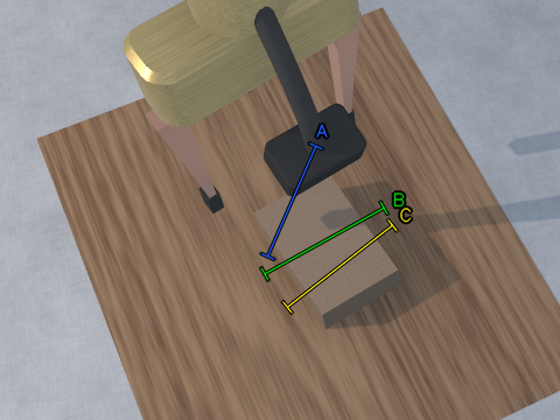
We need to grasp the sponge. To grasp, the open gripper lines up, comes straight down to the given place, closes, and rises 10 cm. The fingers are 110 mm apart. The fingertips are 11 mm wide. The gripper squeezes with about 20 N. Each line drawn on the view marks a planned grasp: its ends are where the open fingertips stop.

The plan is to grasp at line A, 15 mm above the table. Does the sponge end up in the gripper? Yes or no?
No
